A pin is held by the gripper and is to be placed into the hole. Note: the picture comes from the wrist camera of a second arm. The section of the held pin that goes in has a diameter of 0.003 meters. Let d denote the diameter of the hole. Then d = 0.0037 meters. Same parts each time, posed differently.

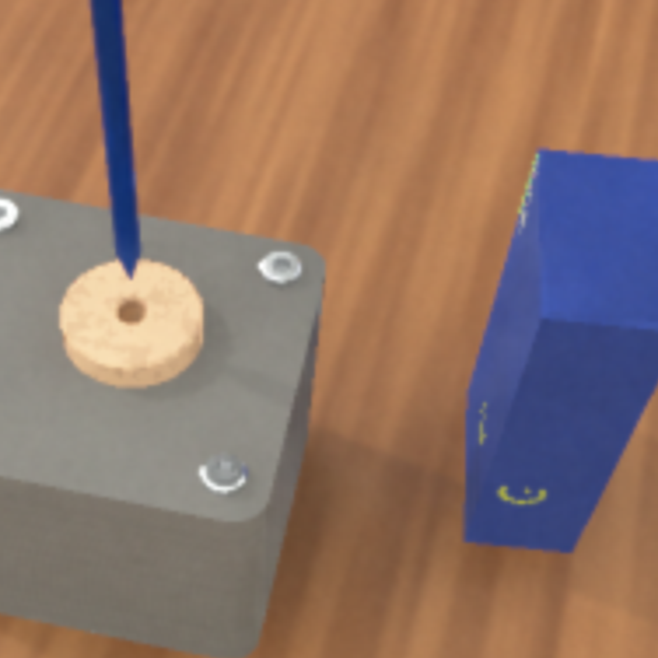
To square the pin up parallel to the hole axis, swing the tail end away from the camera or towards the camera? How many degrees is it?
0 degrees
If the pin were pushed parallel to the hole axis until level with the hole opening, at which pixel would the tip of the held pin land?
[133, 310]
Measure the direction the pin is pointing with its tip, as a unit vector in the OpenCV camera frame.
[-0.03, 0.51, 0.86]
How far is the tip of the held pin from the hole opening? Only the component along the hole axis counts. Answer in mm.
5.3 mm

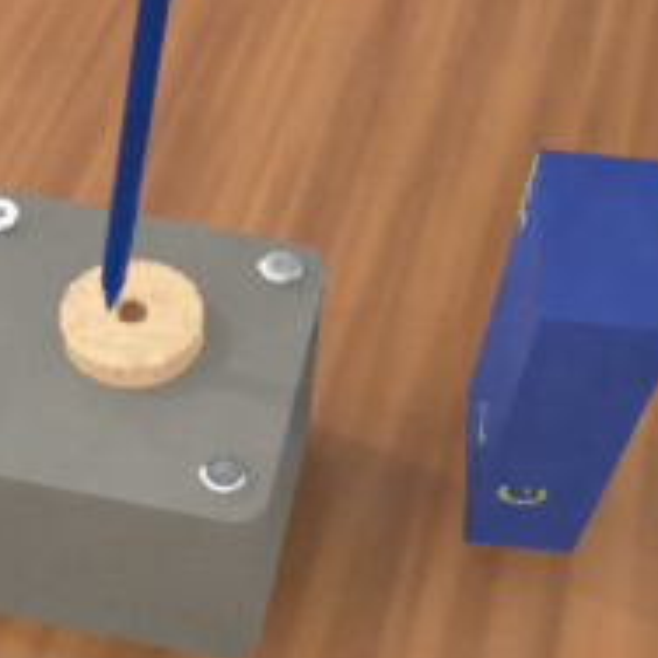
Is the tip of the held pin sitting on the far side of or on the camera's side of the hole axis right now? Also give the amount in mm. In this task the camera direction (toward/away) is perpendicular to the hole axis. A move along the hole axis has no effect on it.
Camera's side, 2.1 mm
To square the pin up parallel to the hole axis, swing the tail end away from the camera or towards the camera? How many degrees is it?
Towards, 11 degrees
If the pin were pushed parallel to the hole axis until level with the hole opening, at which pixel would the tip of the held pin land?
[110, 325]
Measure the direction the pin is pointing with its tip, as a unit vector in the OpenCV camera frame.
[-0.21, 0.66, 0.72]
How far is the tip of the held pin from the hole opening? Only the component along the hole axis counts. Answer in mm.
2.4 mm

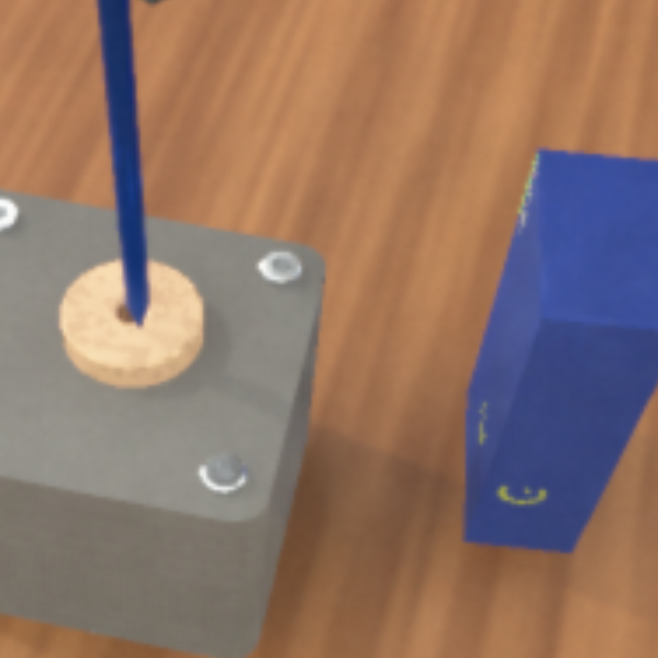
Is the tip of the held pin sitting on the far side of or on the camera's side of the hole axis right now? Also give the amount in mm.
Camera's side, 2.8 mm
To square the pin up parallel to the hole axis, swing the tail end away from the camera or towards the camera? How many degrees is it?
0 degrees
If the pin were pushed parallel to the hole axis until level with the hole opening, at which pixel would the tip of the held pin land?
[140, 328]
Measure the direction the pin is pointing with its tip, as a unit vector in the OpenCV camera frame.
[-0.04, 0.50, 0.86]
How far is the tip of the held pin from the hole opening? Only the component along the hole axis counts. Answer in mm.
0.2 mm

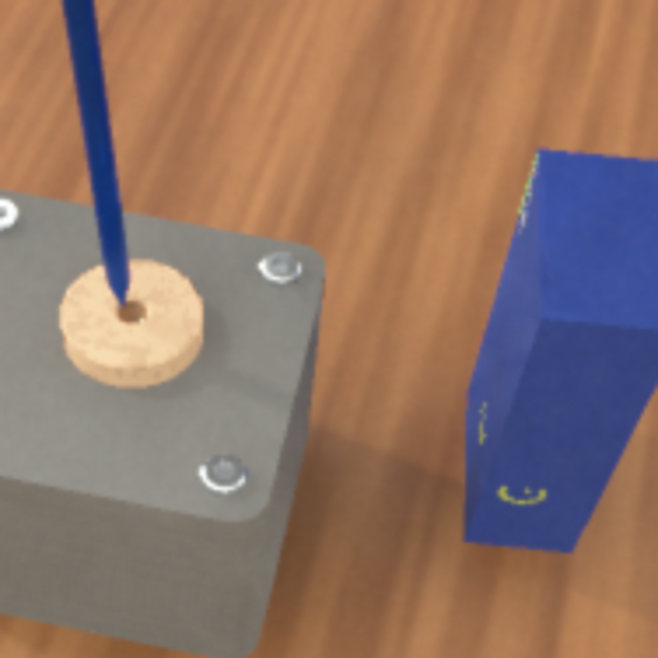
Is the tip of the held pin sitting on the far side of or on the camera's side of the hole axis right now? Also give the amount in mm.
Camera's side, 0.3 mm
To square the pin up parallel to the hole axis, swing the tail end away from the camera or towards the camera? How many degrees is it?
Towards, 1 degree
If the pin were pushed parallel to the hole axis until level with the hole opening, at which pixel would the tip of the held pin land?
[123, 312]
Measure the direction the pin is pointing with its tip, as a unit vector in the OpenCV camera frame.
[0.00, 0.51, 0.86]
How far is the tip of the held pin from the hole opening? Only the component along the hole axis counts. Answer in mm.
1.2 mm

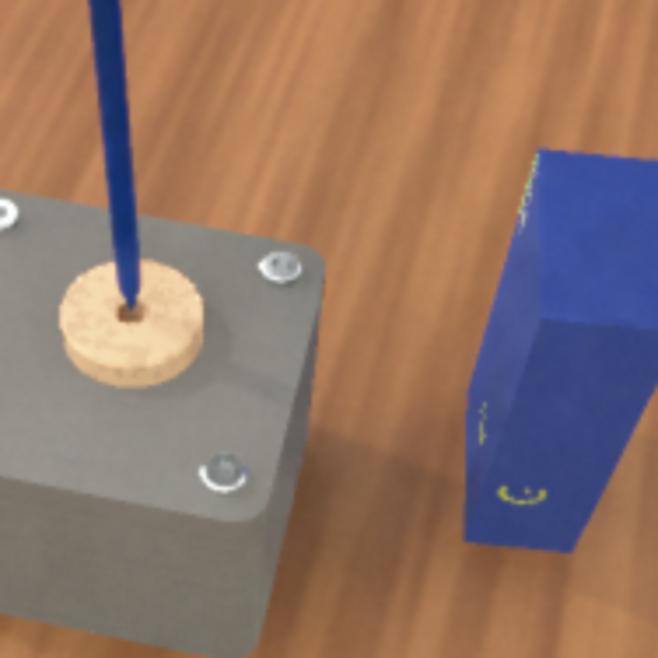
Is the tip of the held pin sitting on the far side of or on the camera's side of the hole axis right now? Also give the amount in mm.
0.0 mm
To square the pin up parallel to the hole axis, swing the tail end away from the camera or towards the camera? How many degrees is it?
0 degrees
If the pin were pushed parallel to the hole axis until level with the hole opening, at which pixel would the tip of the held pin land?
[131, 310]
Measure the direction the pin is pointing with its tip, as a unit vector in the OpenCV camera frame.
[-0.04, 0.50, 0.86]
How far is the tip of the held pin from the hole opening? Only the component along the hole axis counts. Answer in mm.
0.1 mm

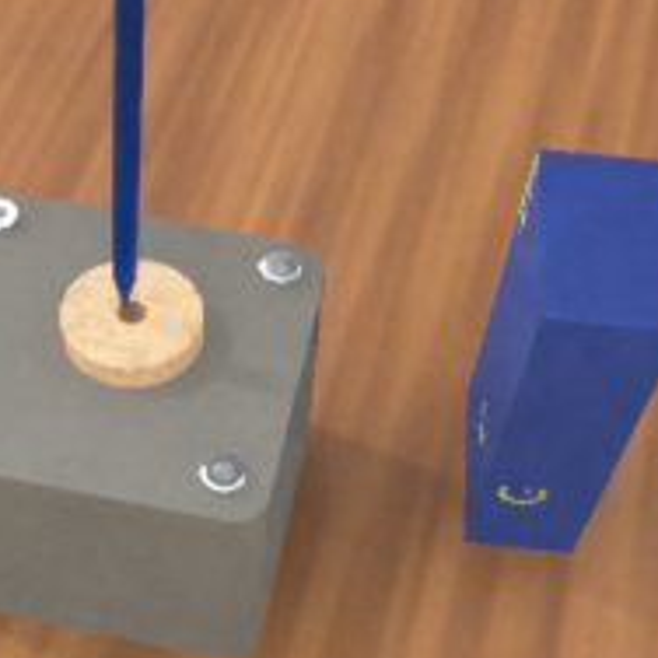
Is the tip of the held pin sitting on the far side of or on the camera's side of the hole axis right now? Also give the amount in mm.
Camera's side, 0.7 mm
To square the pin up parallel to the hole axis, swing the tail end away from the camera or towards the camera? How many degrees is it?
Towards, 7 degrees
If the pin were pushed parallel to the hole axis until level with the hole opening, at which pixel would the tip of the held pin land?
[125, 315]
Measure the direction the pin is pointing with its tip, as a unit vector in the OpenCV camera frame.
[-0.10, 0.60, 0.79]
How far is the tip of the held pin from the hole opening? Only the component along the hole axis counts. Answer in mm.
1.6 mm

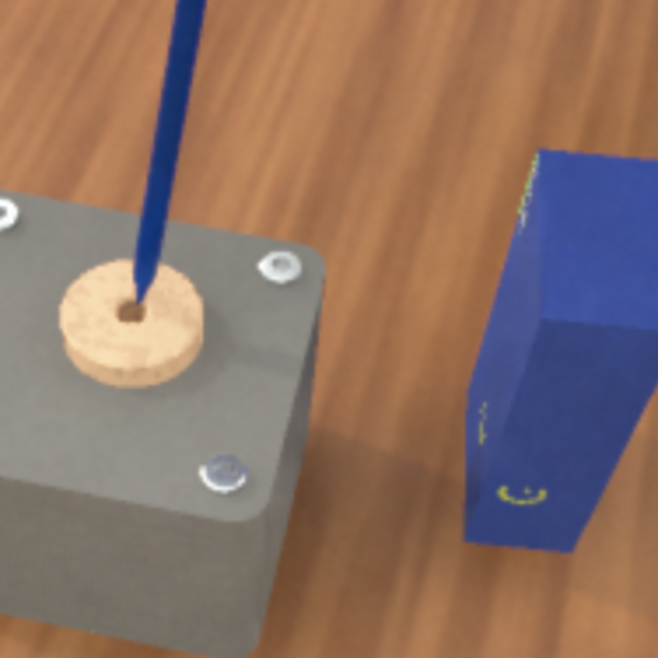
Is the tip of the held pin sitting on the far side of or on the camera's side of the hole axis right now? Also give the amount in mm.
Far side, 0.8 mm
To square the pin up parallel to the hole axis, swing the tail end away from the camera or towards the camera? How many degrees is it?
Towards, 11 degrees
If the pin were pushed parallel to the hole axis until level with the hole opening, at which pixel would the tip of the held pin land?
[139, 304]
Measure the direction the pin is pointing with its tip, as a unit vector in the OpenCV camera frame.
[-0.21, 0.66, 0.72]
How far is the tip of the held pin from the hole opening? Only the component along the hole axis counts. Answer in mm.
0.2 mm

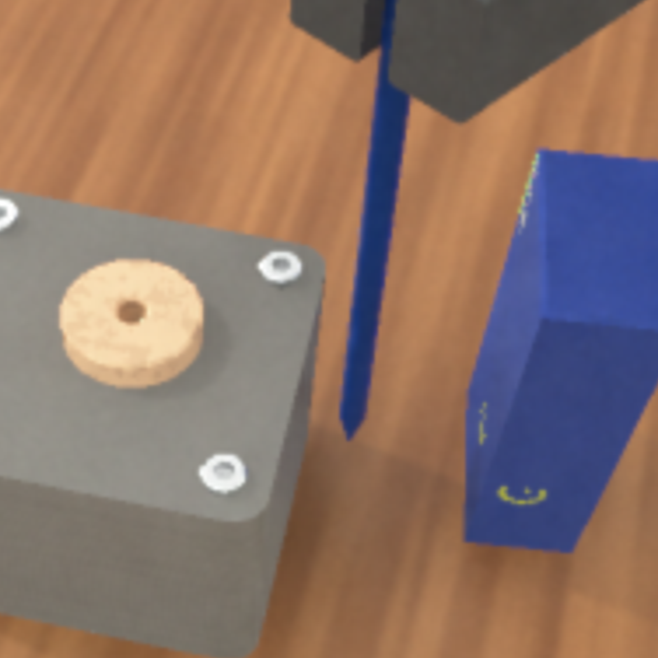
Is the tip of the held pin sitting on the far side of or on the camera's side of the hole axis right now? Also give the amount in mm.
Camera's side, 18.0 mm
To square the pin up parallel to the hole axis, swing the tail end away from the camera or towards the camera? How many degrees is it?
Towards, 3 degrees
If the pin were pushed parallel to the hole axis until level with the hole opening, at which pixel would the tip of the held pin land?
[349, 440]
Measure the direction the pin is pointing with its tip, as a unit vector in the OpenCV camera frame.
[-0.02, 0.54, 0.84]
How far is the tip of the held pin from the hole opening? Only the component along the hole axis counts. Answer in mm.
0.2 mm
